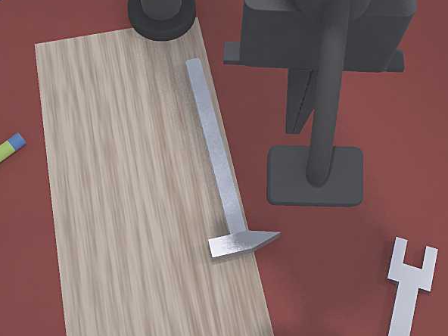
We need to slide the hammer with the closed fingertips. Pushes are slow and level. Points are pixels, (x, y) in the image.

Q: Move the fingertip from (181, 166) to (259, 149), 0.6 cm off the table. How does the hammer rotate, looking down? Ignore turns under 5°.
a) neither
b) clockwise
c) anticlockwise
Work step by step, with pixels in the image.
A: In the image, it goes mostly right.
The center of mass is at (234, 227).
The push's line passes above the center of mass.
Pushing right, above the center of mass, turns it clockwise.
Answer: b
